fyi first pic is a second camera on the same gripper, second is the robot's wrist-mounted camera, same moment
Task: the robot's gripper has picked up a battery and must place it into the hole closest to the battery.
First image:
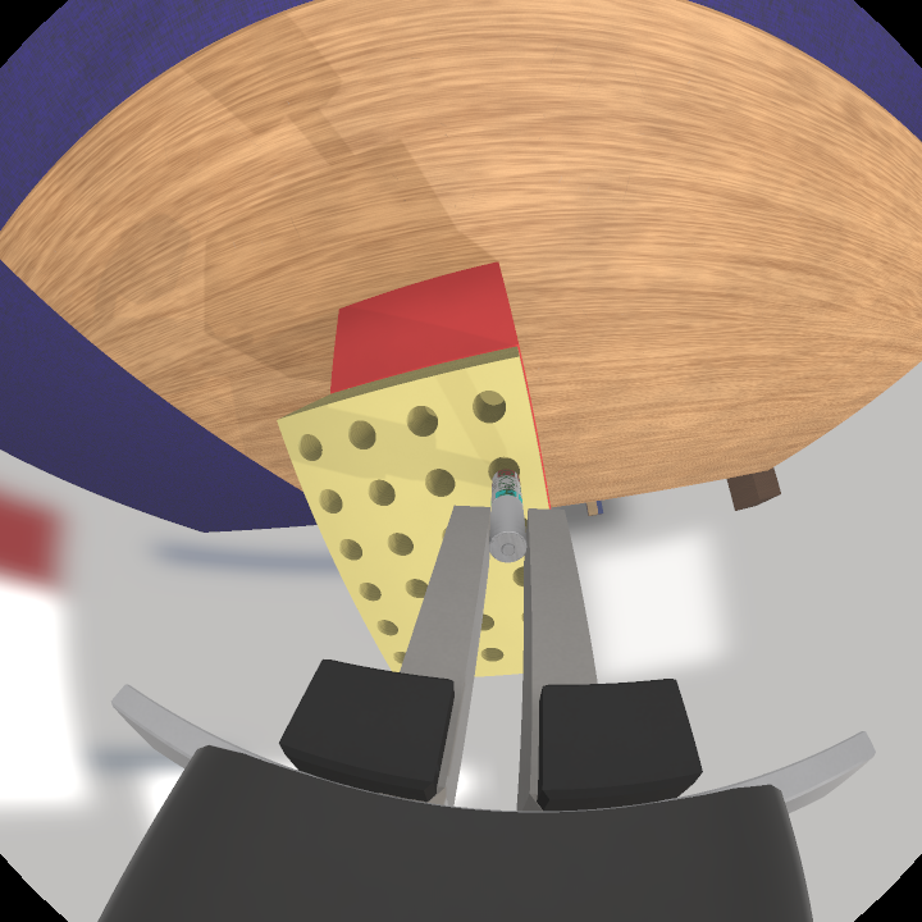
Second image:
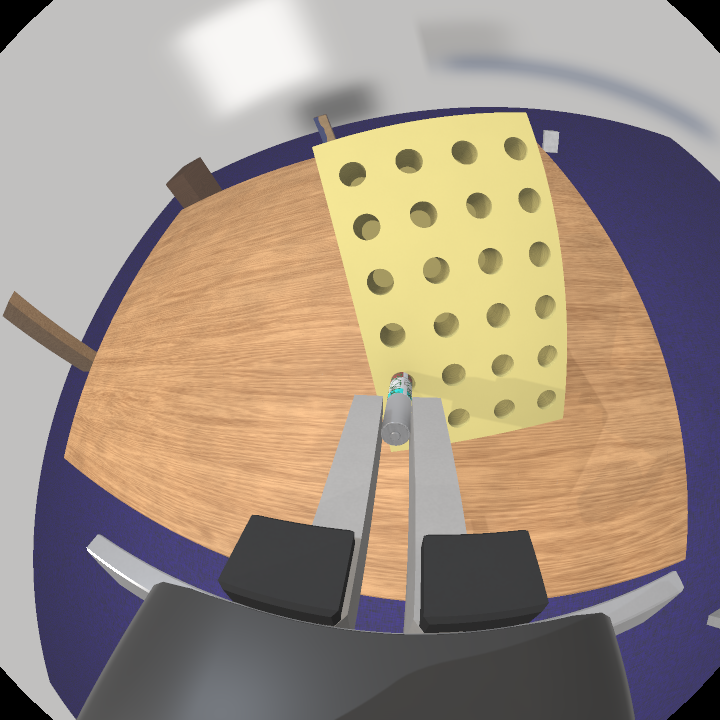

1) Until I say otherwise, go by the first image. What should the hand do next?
Tilt the battery's rear end 2.3 degrees left, pivoting on its tip. Move the battery 1 mm left and 3 mm to the near side. Then slide it straight in.
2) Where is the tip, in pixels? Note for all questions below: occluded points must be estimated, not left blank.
[506, 481]
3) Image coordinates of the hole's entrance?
[504, 471]
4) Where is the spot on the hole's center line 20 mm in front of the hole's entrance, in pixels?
[502, 495]
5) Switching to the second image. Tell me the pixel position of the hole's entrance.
[403, 384]
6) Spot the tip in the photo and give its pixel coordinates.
[401, 381]
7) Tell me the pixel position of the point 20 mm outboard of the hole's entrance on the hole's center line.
[403, 404]
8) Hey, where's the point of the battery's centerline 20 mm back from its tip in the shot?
[399, 401]
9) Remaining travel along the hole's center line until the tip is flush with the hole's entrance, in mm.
3 mm
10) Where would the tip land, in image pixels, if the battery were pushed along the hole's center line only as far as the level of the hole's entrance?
[401, 379]
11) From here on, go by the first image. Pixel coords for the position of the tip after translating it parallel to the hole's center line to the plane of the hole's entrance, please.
[506, 478]
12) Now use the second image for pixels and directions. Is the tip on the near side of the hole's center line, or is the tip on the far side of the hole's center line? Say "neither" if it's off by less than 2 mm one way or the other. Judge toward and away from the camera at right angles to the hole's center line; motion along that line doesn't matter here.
near side
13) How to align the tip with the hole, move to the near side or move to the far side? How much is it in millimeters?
3 mm to the far side
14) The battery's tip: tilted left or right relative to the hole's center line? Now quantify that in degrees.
2.4 degrees right
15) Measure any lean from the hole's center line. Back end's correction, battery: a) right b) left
a
